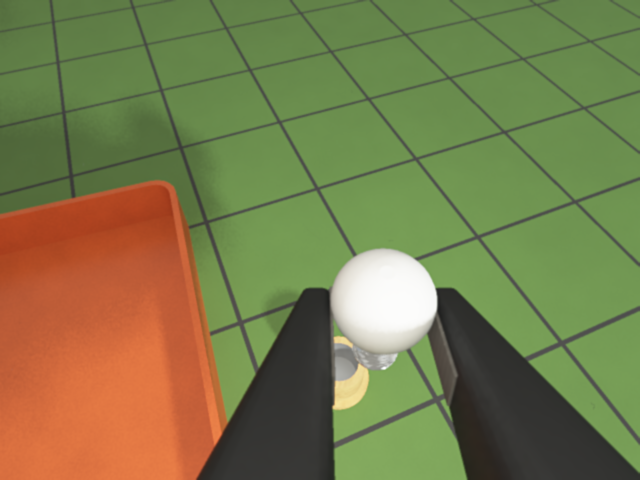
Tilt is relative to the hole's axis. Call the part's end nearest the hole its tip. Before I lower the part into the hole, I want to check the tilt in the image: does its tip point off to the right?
Yes
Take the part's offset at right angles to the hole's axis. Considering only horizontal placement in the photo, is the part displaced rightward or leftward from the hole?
It's displaced rightward.
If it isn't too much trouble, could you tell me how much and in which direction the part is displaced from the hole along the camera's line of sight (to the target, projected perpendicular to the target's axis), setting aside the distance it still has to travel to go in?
9 mm toward the camera
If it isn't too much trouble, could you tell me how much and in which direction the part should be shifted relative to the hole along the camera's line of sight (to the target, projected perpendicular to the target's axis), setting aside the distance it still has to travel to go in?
9 mm away from the camera
